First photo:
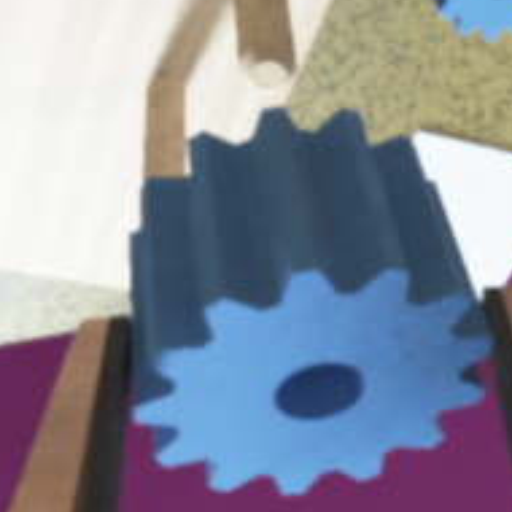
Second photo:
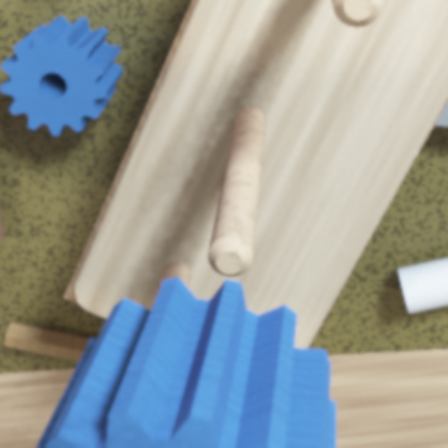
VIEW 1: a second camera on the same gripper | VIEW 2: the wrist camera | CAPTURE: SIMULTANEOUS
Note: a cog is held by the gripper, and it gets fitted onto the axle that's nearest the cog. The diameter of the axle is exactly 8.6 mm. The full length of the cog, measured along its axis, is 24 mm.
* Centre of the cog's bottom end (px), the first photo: (287,224)
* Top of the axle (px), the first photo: (268,76)
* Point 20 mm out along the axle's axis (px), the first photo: (278,170)
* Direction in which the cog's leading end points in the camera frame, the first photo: [-0.21, -0.63, 0.75]
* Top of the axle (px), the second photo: (229,262)
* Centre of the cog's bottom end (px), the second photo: (208,388)
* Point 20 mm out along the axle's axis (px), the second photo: (218,338)
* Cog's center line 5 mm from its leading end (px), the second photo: (201,416)
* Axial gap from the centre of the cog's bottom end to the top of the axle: 30.1 mm
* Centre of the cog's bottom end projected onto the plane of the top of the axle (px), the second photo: (227,263)
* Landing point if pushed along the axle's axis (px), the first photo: (271,75)

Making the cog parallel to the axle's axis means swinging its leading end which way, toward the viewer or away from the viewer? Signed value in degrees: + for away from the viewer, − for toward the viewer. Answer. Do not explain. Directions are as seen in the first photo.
1

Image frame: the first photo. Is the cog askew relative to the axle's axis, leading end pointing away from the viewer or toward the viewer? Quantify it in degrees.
1° toward

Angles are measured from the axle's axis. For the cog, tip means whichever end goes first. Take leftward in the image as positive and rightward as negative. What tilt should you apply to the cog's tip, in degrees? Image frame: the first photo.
-4°

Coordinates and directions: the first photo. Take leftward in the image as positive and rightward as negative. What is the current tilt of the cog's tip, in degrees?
4°

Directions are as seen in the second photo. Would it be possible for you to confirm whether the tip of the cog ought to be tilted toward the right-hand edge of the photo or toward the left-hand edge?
It ought to be tilted toward the left-hand edge.

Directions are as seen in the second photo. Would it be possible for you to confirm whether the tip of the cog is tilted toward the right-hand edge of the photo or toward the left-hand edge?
It is tilted toward the right-hand edge.
